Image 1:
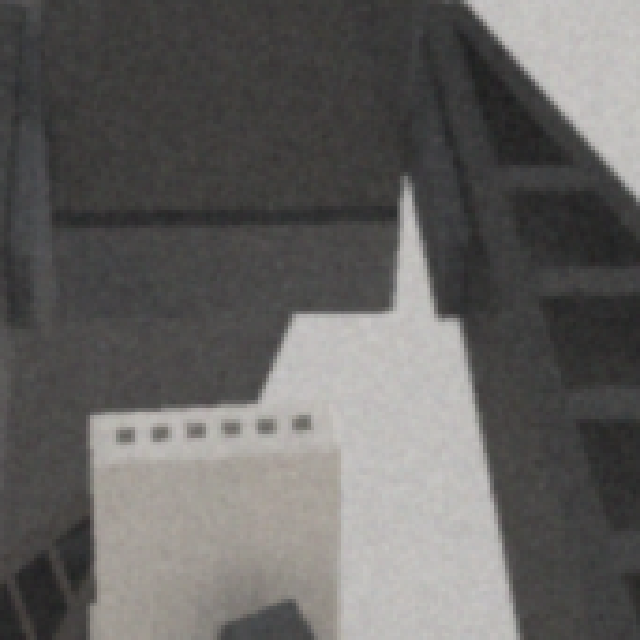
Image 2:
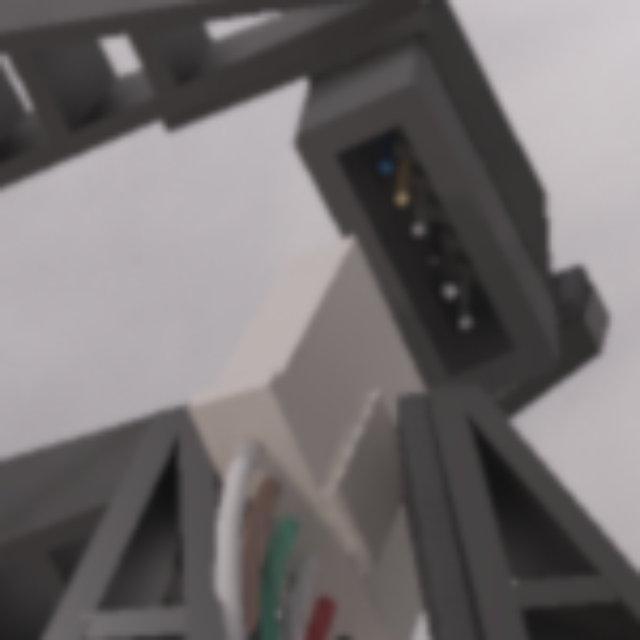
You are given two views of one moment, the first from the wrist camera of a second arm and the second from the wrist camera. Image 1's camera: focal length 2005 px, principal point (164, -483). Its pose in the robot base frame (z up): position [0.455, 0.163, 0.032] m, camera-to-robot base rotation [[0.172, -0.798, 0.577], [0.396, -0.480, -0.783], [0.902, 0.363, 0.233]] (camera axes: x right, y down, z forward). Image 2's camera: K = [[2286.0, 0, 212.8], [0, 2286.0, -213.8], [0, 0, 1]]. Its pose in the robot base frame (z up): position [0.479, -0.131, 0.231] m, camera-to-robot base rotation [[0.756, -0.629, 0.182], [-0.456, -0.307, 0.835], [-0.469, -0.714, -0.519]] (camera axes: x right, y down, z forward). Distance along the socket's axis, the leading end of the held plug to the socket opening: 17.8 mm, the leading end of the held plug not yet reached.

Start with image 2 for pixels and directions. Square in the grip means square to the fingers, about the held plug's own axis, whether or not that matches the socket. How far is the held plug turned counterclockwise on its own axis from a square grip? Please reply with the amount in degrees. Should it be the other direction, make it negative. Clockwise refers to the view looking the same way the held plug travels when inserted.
+22

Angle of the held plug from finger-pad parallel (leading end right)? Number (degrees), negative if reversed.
+18

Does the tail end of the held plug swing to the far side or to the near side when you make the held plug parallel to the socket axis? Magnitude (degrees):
Near side, 5°

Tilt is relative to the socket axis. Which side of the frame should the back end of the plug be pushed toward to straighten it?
Right

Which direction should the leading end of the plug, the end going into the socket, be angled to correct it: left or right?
left

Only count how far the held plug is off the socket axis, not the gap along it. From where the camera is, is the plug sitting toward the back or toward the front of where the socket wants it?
back

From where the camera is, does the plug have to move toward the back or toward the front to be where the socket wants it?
front

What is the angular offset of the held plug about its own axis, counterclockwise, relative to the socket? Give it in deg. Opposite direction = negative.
-3

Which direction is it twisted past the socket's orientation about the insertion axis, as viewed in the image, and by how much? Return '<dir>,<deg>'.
clockwise,3

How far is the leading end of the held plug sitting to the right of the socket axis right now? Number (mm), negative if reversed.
-2.8

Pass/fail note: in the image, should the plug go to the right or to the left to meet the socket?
To the right
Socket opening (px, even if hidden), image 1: (221, 254)
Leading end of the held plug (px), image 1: (213, 429)
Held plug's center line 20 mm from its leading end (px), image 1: (216, 603)
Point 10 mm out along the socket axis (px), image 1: (220, 333)
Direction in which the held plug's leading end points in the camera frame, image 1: [-0.02, -0.93, -0.36]
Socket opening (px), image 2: (425, 252)
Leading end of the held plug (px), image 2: (379, 367)
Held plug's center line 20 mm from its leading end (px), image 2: (314, 509)
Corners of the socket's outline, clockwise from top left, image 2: (333, 153), (401, 123), (517, 350), (449, 378)
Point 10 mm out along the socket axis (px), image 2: (421, 300)
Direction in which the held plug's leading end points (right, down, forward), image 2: [0.29, -0.24, 0.93]
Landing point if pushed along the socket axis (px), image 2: (389, 275)
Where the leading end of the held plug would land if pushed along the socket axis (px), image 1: (216, 292)

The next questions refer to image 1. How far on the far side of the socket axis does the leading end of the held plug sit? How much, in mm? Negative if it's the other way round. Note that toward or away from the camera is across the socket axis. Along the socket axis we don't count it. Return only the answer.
-3.6
